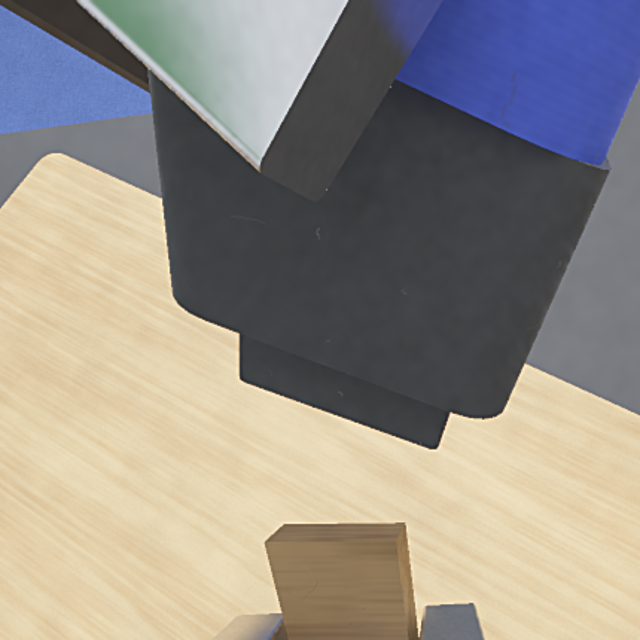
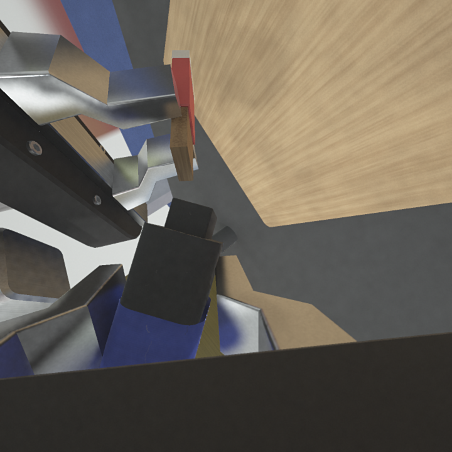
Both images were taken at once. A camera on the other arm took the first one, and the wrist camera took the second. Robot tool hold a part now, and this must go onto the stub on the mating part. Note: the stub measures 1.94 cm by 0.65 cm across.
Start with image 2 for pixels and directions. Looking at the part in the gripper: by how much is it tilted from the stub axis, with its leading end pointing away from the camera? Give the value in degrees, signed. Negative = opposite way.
-27

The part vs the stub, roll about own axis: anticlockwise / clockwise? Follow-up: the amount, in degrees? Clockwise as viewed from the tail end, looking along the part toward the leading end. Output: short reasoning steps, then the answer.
Across its leading end, its midline runs from [181, 204] to [215, 213]
Matched to the stub, that would run from [181, 204] to [215, 213]
So it's rolled about 0°
=> 0°

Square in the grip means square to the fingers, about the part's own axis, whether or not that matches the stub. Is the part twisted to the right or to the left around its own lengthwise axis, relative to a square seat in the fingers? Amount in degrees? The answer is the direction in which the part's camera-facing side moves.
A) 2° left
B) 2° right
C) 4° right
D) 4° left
D

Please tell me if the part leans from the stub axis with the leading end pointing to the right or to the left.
Right

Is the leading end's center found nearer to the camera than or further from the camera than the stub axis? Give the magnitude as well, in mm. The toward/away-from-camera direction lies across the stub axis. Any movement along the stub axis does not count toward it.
3.3 mm further

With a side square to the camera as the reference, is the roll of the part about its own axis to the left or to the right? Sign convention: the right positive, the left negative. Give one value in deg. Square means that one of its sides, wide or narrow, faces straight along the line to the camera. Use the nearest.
-10
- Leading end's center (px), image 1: [355, 392]
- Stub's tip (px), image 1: [336, 532]
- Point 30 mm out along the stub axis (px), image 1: [296, 309]
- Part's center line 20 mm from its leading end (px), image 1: [382, 242]
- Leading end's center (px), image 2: [198, 209]
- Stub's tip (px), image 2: [182, 165]
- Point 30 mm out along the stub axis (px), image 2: [181, 230]
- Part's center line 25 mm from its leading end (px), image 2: [180, 271]
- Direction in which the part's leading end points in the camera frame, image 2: [0.27, -0.96, 0.07]
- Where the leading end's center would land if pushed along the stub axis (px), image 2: [197, 171]
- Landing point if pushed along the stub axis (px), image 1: [373, 517]

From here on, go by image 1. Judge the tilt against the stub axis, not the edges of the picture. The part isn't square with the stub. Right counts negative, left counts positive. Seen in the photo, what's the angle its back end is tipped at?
-14°

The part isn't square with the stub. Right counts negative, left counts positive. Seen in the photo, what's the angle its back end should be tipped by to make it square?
14°
